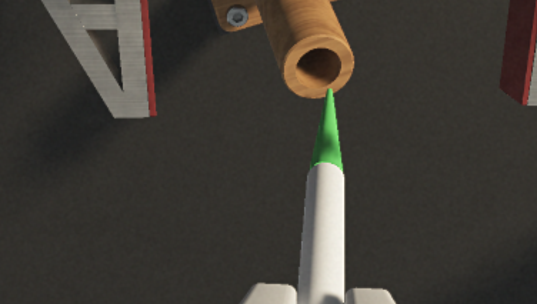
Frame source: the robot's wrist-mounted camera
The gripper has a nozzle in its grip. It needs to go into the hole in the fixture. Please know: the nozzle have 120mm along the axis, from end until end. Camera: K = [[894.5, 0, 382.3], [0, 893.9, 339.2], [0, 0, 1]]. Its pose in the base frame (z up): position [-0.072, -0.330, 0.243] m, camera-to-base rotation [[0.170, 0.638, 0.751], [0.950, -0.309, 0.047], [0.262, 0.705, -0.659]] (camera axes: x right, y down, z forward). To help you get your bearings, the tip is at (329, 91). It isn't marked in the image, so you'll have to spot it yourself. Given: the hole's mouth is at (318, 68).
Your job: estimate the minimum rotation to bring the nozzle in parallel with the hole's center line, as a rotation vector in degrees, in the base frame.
[-11, 19, 1]
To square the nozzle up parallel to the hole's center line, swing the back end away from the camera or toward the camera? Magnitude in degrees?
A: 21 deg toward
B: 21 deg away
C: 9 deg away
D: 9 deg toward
B
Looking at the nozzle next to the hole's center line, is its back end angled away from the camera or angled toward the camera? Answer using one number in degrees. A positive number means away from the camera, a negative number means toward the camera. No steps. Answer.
-21
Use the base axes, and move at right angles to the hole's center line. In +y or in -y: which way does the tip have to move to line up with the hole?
-y
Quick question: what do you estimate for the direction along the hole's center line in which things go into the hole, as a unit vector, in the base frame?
[-0.09, 0.00, -1.00]
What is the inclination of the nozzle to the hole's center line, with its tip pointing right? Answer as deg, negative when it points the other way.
8
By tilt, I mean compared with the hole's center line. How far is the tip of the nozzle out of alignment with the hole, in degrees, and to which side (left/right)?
8 degrees, right
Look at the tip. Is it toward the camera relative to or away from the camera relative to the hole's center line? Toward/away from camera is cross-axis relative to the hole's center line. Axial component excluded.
Away
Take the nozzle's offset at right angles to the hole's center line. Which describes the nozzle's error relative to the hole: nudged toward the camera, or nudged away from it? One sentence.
It's nudged away from the camera.
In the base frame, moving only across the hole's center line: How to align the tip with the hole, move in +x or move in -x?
-x
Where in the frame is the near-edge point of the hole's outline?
(311, 49)
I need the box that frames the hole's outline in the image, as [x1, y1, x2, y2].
[295, 47, 341, 88]
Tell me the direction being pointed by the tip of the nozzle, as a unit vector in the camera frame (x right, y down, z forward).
[-0.03, -0.57, 0.82]
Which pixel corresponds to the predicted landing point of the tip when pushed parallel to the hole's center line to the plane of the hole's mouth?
(325, 82)
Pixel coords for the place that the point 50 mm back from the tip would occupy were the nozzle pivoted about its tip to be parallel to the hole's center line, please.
(389, 239)
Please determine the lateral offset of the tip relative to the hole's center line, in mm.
4.3 mm
